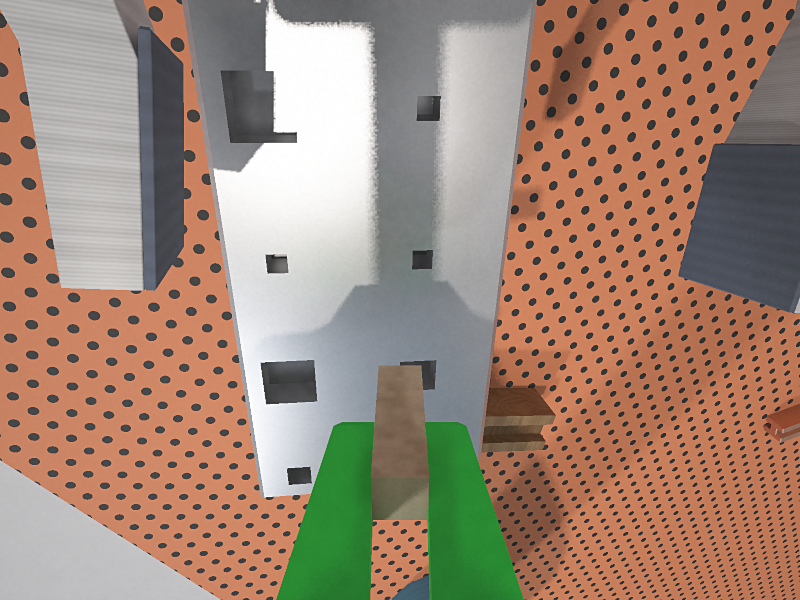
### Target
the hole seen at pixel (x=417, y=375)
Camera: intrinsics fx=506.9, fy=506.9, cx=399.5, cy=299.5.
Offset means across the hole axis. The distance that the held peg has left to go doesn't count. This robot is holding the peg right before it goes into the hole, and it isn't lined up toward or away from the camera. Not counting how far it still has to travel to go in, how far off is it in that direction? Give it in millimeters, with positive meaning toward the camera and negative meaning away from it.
+19.9 mm
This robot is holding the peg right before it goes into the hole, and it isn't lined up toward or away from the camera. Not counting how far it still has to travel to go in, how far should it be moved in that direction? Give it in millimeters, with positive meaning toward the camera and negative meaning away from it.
-19.9 mm
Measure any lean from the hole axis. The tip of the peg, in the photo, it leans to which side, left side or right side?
right
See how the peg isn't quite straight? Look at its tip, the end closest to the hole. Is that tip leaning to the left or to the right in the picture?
Right
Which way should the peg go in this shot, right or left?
It should go right.
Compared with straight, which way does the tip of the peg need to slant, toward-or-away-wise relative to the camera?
Toward the camera
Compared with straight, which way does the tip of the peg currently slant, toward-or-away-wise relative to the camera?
Away from the camera
